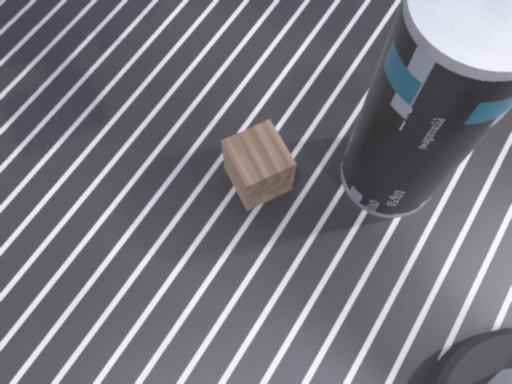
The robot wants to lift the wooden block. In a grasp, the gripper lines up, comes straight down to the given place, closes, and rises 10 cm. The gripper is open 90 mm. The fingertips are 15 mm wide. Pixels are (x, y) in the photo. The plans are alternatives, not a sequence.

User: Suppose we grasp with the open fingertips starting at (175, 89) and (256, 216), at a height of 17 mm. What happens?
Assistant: It slips out as the fingers close.

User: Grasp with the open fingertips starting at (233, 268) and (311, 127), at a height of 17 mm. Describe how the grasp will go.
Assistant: It slips out as the fingers close.
